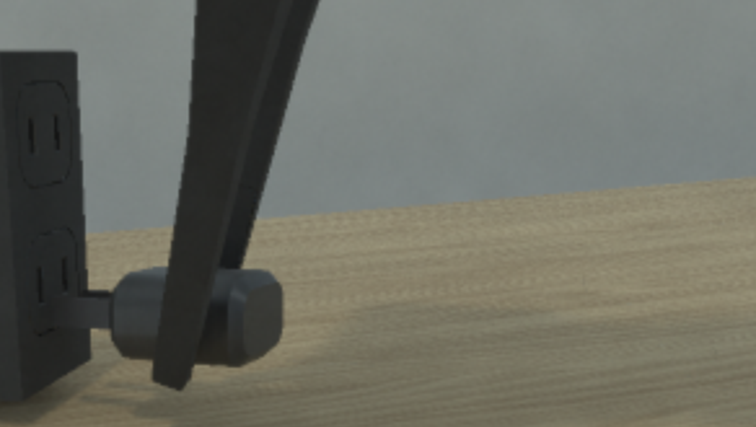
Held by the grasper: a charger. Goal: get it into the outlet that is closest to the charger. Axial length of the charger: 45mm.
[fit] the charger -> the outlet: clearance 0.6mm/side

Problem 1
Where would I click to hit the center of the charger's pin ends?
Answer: (68,307)

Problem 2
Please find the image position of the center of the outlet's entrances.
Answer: (53,280)

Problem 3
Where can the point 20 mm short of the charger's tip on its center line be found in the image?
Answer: (150,312)

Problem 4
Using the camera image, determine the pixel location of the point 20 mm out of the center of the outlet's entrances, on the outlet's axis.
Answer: (139,282)

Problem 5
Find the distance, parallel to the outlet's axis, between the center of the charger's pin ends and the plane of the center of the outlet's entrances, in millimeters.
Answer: 3.2 mm

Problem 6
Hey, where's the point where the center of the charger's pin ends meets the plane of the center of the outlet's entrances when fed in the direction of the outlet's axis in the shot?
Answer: (55,306)

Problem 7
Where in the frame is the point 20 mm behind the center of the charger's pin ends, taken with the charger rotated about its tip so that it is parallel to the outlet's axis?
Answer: (154,310)

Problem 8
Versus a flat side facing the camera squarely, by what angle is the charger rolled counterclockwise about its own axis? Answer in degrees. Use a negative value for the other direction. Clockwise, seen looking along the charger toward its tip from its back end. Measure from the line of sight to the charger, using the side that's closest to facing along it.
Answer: 9

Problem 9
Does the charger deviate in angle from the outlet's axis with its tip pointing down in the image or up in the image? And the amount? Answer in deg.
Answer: up, 1°

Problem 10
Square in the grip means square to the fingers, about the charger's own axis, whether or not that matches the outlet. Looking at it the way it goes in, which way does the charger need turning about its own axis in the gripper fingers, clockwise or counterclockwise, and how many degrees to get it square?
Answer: 23° counterclockwise

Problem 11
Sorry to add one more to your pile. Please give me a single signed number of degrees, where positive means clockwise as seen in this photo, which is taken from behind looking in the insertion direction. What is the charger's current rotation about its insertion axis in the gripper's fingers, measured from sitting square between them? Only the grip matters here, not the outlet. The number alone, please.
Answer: 23

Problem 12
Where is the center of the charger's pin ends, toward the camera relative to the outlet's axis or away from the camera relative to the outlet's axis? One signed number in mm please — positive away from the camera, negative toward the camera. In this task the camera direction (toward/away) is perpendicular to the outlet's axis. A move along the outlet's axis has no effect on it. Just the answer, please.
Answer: 1.1

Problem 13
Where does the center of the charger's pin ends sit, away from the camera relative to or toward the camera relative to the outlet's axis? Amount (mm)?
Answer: away, 1.1 mm

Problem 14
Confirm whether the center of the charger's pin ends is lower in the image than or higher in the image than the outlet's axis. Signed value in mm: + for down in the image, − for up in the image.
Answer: 5.8

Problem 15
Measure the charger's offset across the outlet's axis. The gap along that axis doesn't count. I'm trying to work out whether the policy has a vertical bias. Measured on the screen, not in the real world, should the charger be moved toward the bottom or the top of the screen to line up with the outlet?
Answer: Top

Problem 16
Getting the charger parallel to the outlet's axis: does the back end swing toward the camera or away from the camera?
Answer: away

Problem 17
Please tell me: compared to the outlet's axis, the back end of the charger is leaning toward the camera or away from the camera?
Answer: toward

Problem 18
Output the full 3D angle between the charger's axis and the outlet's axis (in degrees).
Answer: 6°
